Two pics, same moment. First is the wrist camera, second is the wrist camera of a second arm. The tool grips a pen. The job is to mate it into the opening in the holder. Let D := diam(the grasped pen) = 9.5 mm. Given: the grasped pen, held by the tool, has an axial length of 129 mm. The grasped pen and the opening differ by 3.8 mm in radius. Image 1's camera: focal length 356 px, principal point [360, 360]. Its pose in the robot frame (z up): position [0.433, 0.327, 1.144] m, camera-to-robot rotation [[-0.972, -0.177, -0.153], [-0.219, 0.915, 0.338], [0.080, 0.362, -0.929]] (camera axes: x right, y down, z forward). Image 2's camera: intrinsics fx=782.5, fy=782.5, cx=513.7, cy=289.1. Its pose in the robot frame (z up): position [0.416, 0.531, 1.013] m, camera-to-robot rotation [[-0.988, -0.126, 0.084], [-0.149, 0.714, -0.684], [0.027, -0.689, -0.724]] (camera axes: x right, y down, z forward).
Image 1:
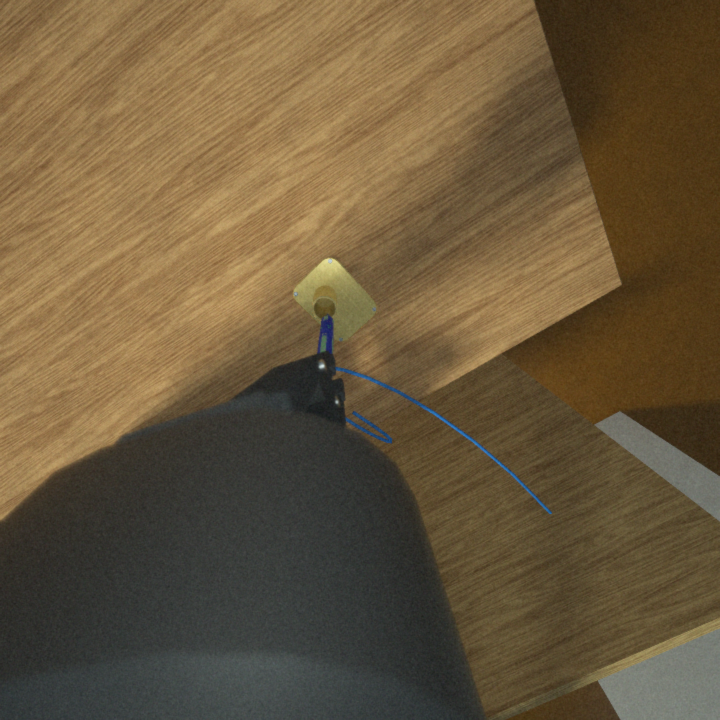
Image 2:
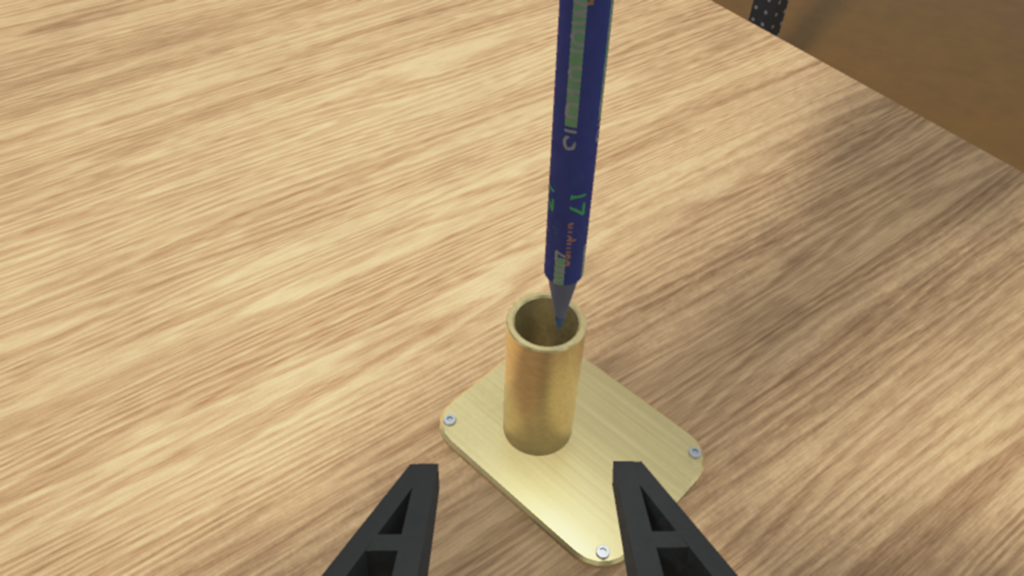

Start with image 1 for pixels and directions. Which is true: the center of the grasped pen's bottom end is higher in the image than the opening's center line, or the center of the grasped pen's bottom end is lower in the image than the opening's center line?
lower
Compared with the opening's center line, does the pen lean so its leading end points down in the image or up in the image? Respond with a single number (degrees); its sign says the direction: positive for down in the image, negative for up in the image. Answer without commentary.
-2
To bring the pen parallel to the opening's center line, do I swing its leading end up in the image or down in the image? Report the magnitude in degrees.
2 degrees down
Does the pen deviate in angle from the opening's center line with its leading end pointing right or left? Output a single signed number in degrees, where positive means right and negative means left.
1
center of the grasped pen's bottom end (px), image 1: [328, 313]
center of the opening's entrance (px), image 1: [324, 309]
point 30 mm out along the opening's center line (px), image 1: [324, 318]
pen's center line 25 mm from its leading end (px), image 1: [327, 323]
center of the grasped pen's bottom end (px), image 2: [558, 327]
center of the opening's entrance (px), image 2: [546, 320]
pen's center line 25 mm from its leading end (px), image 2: [564, 260]
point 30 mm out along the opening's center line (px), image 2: [553, 236]
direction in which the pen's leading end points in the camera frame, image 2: [-0.01, 0.66, 0.75]
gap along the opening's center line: 0.13 cm
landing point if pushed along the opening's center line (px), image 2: [558, 330]
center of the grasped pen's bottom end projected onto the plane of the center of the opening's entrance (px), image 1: [328, 313]
